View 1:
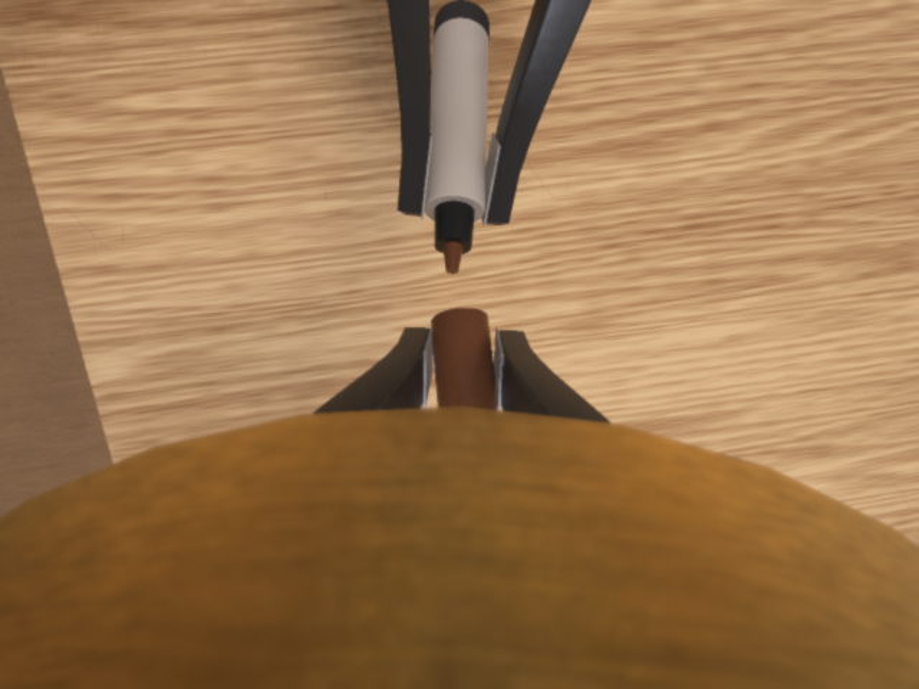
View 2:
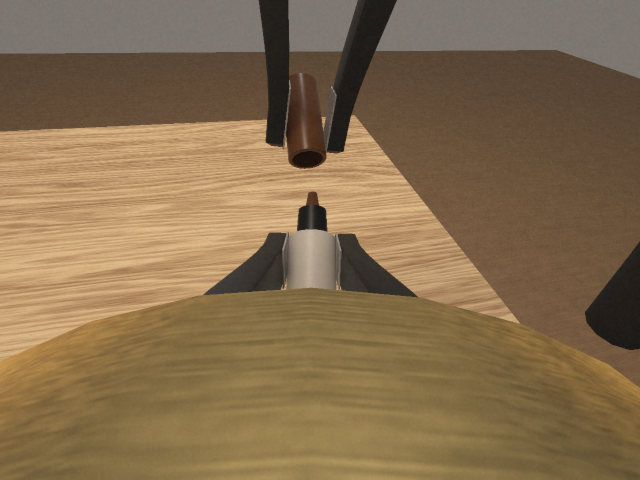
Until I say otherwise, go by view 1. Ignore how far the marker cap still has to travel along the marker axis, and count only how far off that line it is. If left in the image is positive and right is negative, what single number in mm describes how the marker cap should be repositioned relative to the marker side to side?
+2.8 mm
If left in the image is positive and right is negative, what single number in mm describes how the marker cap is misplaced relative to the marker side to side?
-2.8 mm
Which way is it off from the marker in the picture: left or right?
Right
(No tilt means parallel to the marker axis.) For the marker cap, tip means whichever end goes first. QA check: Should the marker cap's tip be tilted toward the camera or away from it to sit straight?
The tip should be tilted 3° toward the camera.
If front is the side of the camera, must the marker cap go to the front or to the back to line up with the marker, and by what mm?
To the back, 1.8 mm.
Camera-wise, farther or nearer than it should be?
Nearer
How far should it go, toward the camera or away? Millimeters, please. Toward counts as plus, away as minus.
-1.8 mm
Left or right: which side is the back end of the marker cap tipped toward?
Right
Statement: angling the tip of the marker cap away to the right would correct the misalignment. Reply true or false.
true
